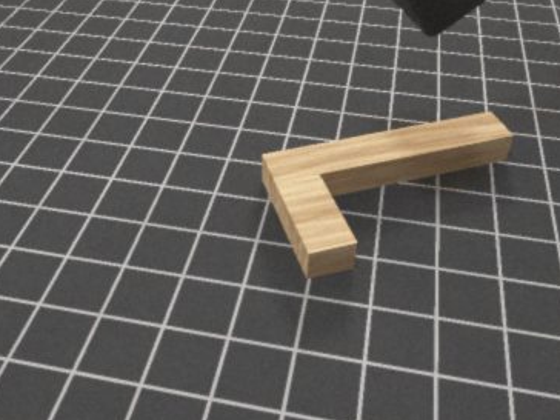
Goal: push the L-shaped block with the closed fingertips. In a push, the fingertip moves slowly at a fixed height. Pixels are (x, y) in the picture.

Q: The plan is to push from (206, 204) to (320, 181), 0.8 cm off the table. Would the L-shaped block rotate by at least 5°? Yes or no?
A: No
